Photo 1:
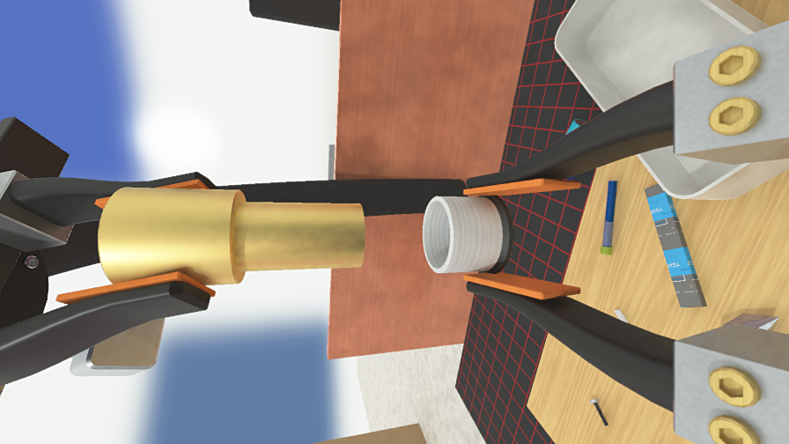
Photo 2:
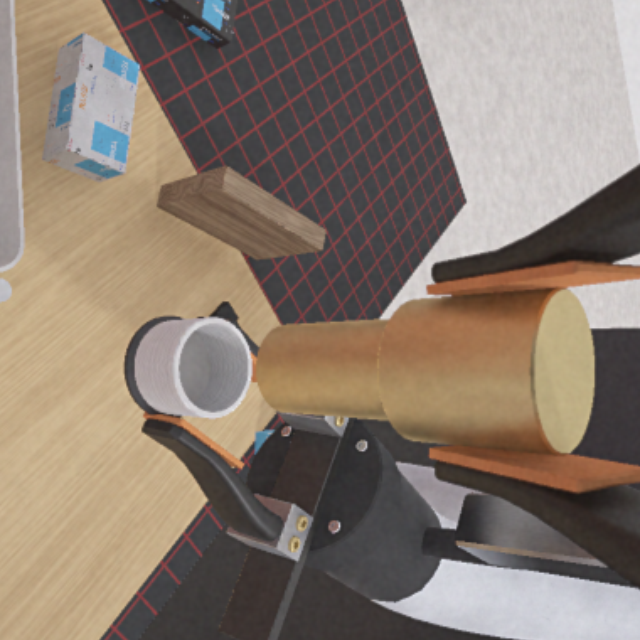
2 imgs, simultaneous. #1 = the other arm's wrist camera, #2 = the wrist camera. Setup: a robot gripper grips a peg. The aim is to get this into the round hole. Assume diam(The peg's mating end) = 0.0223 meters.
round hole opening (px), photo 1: (435, 234)
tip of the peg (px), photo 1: (359, 235)
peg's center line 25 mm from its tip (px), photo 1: (284, 236)
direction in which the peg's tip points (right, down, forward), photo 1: [0.96, 0.00, 0.27]
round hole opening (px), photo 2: (215, 367)
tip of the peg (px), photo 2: (288, 368)
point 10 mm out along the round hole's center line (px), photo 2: (238, 368)
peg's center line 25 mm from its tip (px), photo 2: (367, 369)
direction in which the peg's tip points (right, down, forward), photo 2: [-0.73, 0.01, 0.68]
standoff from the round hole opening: 28.8 mm
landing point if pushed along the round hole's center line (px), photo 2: (215, 367)
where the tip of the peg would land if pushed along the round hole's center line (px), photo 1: (435, 234)
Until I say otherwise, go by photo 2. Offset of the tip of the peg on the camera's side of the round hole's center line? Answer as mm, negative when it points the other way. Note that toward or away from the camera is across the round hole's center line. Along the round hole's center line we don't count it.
0.0
